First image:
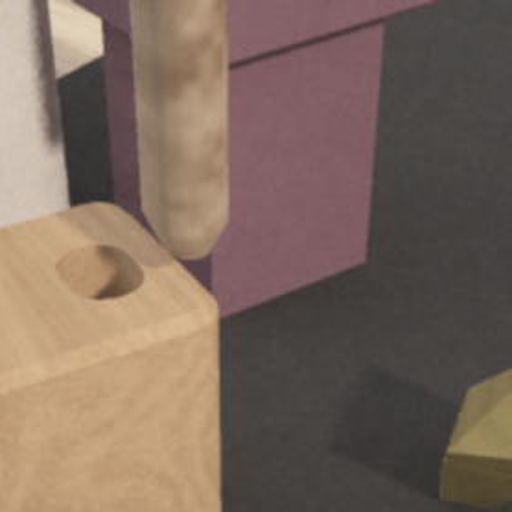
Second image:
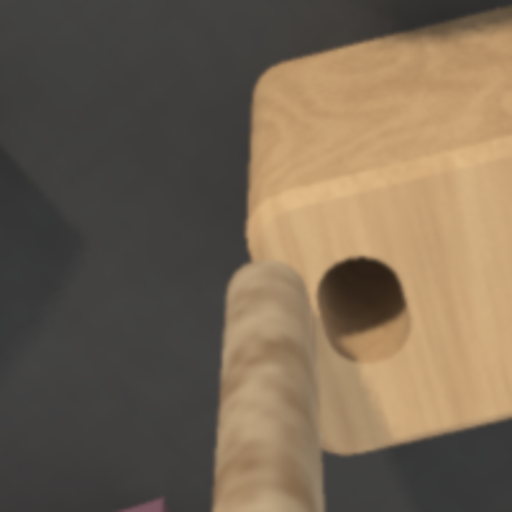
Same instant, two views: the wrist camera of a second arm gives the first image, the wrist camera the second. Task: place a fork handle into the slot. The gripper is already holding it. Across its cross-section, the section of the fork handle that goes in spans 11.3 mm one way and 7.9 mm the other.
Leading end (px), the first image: [185, 244]
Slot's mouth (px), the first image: [99, 271]
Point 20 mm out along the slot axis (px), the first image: [85, 106]
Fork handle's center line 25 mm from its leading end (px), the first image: [178, 20]
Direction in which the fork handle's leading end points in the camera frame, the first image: [0.06, 0.74, 0.67]
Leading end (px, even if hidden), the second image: [272, 293]
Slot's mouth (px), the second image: [363, 310]
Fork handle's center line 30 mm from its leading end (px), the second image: [270, 447]
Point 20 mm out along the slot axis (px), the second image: [373, 405]
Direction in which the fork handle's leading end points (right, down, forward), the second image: [-0.02, -0.35, 0.94]
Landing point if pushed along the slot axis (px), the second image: [272, 276]
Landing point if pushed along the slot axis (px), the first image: [186, 276]
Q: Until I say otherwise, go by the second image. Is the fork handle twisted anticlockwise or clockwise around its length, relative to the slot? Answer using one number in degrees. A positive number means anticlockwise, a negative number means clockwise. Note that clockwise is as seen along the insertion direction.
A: 0
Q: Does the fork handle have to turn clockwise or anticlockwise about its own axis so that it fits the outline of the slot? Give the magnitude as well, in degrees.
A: 0°
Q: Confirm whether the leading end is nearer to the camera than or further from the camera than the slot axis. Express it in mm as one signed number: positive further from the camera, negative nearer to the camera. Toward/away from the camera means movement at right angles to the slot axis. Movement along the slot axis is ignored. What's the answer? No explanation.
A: -4.4
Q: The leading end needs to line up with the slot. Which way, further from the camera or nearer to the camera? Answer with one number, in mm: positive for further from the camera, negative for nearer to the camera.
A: 4.4
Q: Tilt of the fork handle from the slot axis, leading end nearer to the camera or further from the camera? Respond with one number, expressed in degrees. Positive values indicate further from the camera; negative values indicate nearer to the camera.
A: 0
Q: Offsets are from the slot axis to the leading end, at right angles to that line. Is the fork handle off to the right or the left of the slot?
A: It's off to the left.
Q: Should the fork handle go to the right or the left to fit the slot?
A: It should go to the right.
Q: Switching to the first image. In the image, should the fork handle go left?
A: Yes
